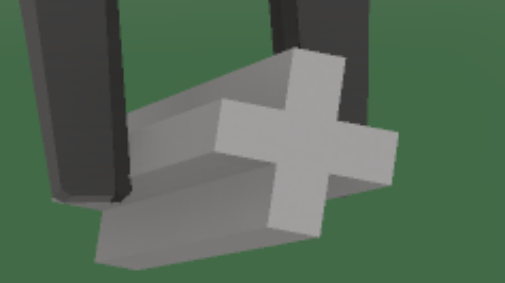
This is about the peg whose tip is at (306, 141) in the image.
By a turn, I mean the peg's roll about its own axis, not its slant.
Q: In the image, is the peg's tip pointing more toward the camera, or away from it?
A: toward

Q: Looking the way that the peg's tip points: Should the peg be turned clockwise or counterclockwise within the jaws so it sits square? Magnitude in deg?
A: clockwise, 12°

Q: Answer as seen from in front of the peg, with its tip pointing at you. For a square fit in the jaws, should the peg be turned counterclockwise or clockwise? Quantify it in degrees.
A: counterclockwise, 12°
